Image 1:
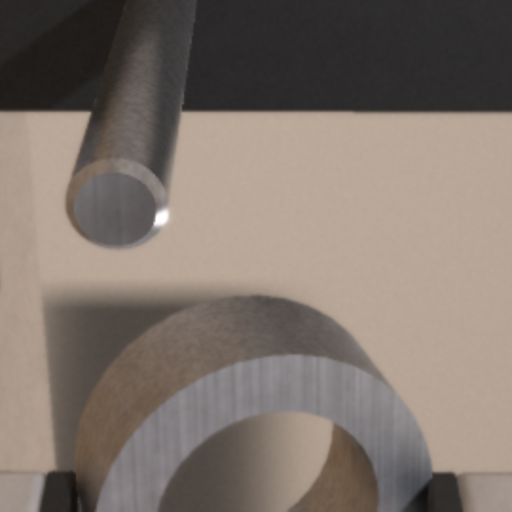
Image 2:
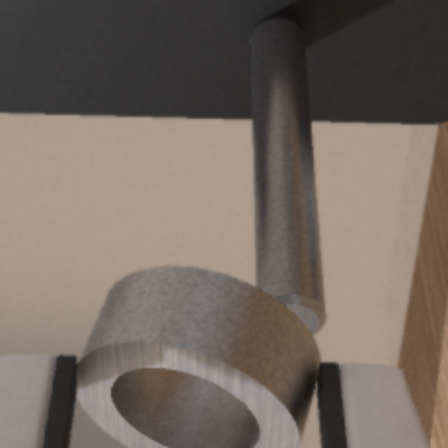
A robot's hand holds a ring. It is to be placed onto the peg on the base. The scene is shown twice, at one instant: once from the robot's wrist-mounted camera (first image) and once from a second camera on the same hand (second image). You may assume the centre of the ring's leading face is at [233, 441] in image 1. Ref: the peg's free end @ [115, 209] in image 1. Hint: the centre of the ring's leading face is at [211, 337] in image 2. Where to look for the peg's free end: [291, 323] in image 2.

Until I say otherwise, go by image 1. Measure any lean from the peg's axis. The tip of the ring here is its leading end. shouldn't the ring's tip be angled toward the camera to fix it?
yes
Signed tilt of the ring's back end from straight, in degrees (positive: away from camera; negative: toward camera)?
-9.0°
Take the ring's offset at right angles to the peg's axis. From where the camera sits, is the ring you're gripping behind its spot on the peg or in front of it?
Behind
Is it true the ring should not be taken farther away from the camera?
Yes
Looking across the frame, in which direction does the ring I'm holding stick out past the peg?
To the right.
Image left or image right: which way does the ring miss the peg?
Image right
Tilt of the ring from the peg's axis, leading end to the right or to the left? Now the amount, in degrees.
Left, 14.5°
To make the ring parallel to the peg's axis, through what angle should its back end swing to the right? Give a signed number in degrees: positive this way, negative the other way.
-14.5
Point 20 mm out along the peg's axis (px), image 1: [85, 343]
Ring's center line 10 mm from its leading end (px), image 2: [185, 412]
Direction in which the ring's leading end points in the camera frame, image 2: [0.29, -0.70, 0.65]
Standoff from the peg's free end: 14 mm
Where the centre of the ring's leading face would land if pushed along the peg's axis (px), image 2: [213, 248]
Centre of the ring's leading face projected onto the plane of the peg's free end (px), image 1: [235, 339]
